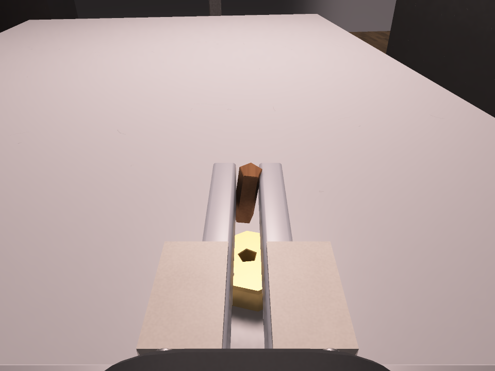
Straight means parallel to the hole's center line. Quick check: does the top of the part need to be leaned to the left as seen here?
Yes.
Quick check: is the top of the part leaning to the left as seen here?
No.
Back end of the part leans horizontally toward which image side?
Right
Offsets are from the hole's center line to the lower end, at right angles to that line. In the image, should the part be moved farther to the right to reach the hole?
Yes
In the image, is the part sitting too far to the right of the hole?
No
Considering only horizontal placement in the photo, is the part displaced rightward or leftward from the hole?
It's displaced leftward.
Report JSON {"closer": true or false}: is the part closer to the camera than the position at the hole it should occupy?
{"closer": true}
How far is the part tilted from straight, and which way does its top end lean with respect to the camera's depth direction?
12 degrees, top end toward the camera
